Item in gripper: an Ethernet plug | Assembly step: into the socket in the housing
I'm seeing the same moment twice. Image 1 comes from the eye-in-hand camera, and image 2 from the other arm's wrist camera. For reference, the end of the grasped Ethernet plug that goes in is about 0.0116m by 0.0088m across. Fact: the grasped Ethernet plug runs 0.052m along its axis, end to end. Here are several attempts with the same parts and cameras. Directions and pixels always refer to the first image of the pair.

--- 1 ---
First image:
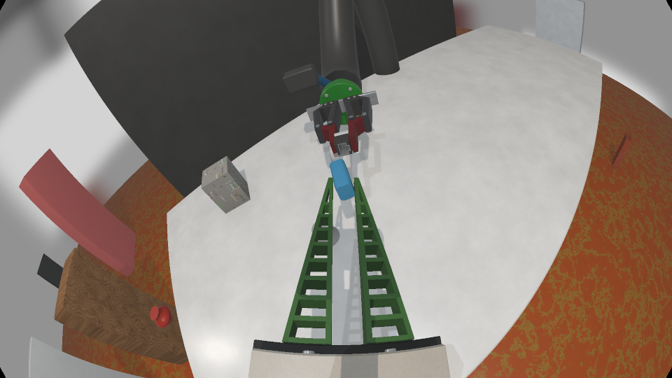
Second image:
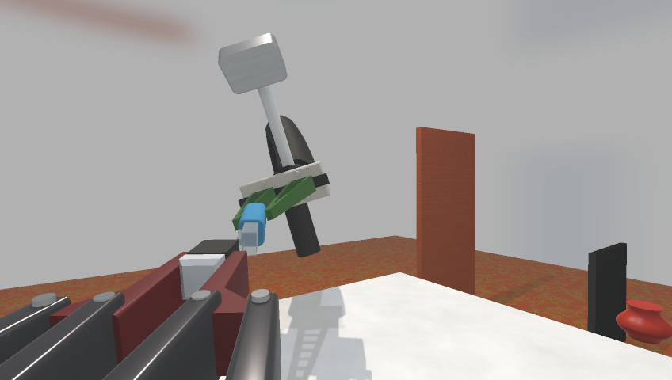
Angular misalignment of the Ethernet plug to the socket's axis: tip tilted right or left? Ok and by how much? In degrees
Left, 8°
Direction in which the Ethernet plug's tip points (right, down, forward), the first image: [-0.13, -0.56, 0.81]
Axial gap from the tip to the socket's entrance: 14.2 mm

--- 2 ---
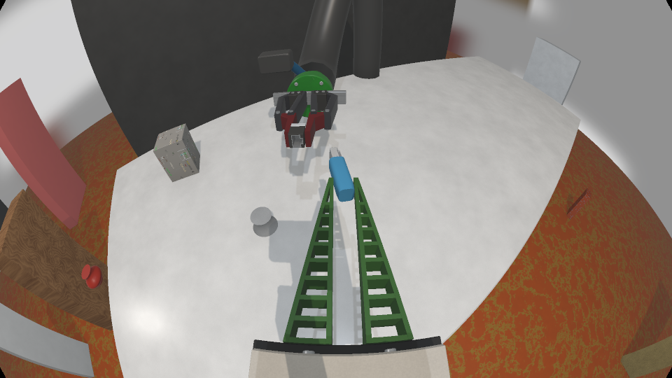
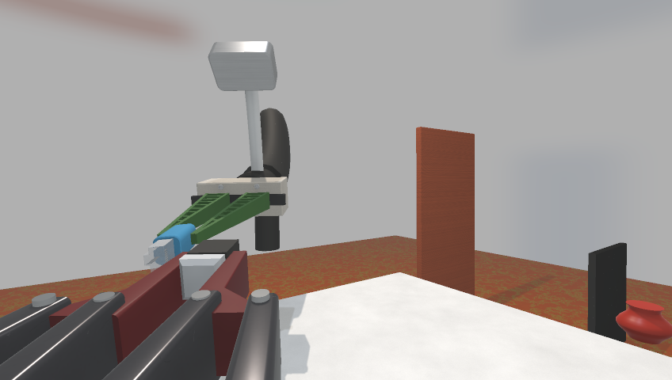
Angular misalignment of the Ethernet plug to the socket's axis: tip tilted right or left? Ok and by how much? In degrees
Left, 12°
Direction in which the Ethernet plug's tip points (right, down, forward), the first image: [-0.20, -0.70, 0.68]
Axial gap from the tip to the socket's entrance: 12.0 mm

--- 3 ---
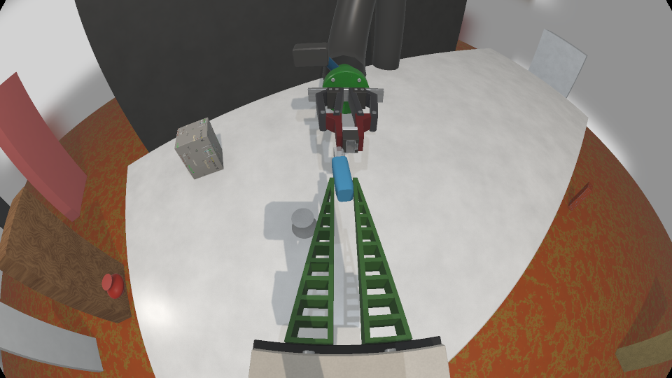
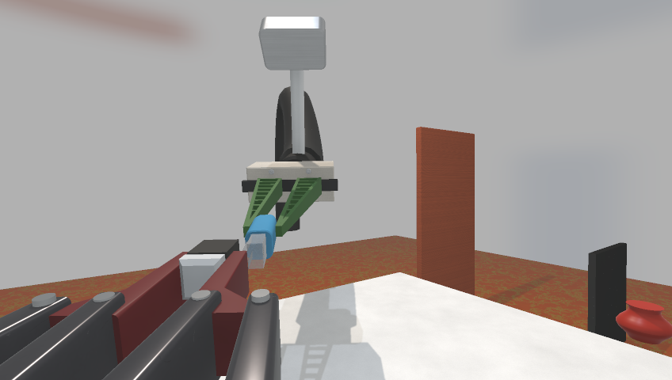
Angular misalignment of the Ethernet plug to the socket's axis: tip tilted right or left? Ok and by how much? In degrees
Left, 6°
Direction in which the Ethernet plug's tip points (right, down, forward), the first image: [-0.11, -0.72, 0.69]
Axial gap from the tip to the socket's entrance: 5.3 mm

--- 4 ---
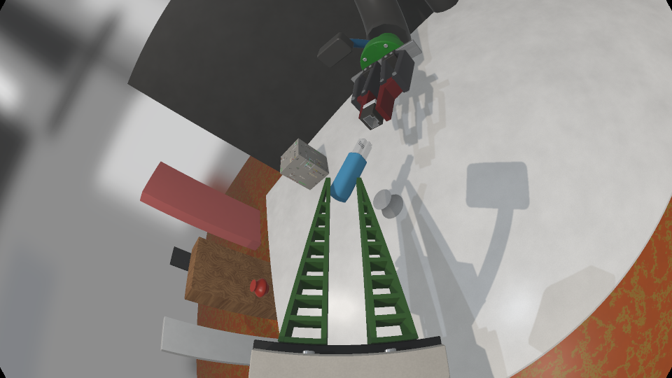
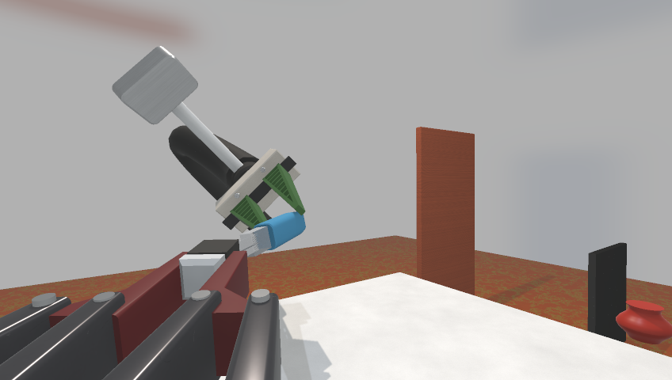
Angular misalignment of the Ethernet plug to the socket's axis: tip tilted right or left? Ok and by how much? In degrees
Right, 13°
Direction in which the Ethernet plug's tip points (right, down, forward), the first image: [0.46, -0.85, 0.25]
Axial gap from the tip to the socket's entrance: 22.1 mm

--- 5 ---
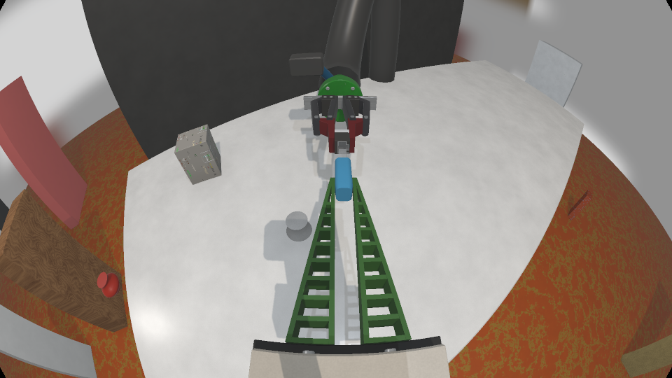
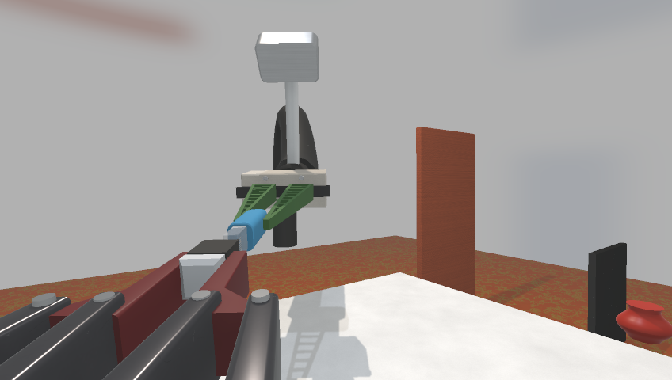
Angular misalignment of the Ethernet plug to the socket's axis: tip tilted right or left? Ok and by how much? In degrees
0°
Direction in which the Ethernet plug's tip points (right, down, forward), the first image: [0.00, -0.67, 0.74]
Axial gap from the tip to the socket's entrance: 11.2 mm
